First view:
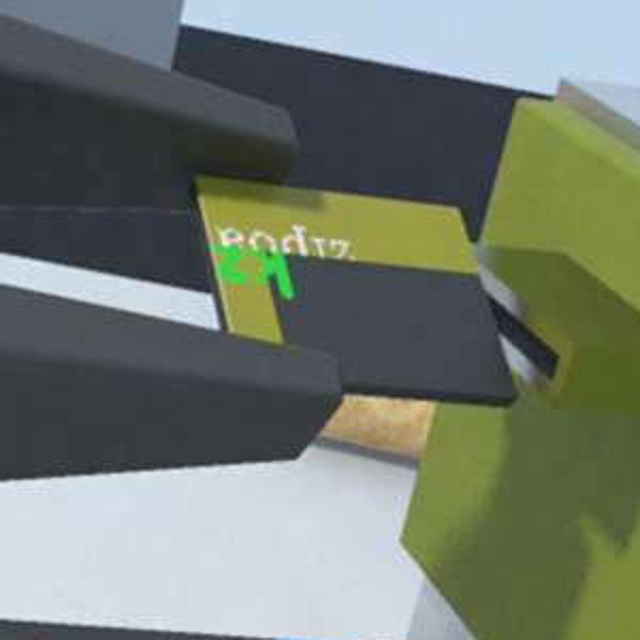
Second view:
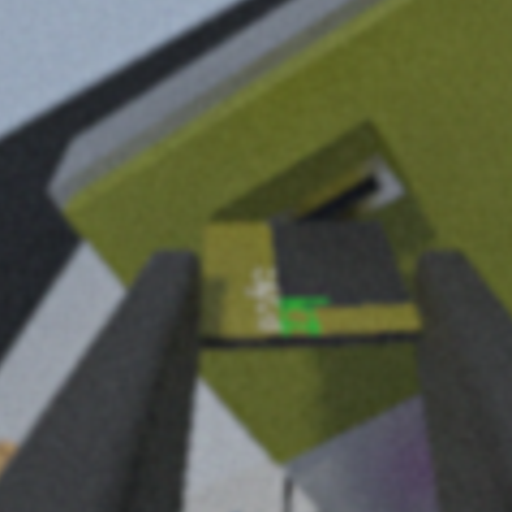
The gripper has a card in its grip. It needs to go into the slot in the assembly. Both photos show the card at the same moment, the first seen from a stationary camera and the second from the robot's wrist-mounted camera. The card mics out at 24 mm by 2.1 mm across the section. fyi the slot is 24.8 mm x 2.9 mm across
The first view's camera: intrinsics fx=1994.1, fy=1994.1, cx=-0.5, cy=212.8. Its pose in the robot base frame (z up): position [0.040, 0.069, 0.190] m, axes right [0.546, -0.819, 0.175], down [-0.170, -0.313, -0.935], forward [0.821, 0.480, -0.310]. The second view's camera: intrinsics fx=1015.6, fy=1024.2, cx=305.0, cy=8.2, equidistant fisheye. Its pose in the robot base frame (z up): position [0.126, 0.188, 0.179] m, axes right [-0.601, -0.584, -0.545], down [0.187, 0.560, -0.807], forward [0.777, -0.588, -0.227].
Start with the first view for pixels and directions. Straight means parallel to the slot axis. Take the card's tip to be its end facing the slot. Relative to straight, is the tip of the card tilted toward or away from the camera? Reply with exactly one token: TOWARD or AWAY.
AWAY
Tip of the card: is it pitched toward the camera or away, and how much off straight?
Away, 6°
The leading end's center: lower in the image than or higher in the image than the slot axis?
Higher
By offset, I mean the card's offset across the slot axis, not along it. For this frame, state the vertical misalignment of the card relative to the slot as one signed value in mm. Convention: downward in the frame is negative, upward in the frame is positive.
+1.4 mm
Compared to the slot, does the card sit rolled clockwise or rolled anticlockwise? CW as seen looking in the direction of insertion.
Clockwise
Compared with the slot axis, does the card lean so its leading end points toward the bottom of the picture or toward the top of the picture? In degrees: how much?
0°
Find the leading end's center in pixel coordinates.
[484, 305]
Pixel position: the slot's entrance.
[502, 320]
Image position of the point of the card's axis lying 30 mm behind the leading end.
[230, 279]
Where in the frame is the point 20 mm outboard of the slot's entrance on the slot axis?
[327, 304]
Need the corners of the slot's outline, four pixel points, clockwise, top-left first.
[457, 265], [560, 356], [552, 382], [451, 288]
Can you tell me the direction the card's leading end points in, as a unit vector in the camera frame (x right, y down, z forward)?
[0.93, 0.10, 0.35]
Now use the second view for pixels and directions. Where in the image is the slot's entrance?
[302, 225]
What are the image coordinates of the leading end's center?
[293, 229]
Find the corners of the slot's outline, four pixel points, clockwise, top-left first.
[224, 260], [372, 172], [383, 188], [235, 275]
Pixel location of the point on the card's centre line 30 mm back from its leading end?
[310, 331]
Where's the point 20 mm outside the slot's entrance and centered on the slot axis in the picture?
[305, 300]
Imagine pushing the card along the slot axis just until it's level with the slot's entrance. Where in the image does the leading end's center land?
[293, 222]
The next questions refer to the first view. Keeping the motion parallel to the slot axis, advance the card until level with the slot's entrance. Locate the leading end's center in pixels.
[501, 307]
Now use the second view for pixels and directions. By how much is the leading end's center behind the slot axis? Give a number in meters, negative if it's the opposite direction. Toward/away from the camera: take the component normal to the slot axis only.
-0.0006
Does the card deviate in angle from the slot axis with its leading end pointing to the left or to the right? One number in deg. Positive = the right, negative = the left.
-3
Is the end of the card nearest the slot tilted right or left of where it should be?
left
